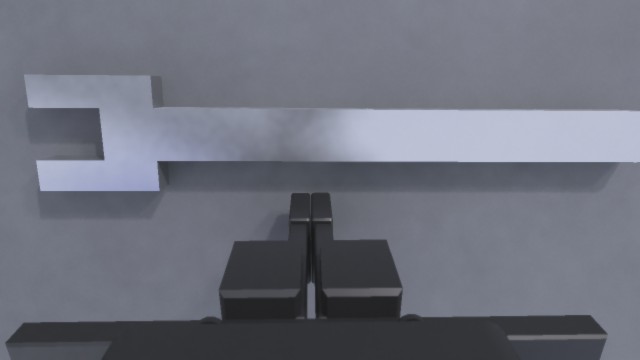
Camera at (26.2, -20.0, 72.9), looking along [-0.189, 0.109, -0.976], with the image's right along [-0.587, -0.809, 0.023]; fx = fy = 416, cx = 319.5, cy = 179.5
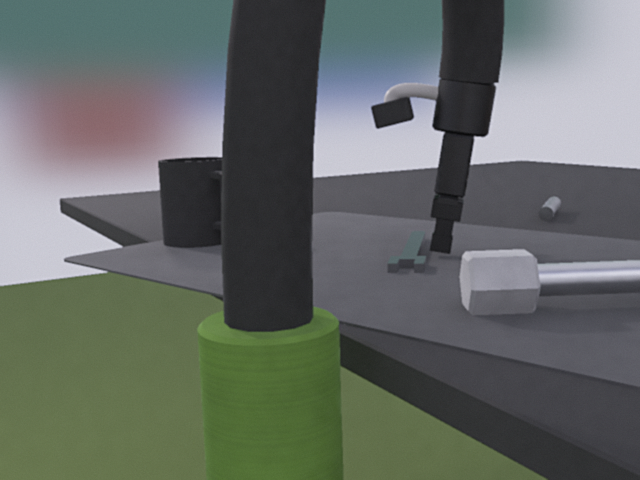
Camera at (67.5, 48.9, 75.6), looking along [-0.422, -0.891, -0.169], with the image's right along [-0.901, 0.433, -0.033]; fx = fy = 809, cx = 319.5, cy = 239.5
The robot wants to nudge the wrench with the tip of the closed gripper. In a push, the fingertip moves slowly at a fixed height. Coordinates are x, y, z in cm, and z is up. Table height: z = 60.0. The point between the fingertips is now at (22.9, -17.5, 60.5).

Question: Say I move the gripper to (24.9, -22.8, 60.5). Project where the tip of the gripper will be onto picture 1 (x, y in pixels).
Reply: (417, 66)

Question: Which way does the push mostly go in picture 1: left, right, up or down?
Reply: up

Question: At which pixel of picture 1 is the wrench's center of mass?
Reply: (319, 134)

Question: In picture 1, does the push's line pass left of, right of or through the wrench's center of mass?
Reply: Right of it

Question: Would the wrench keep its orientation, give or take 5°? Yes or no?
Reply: No
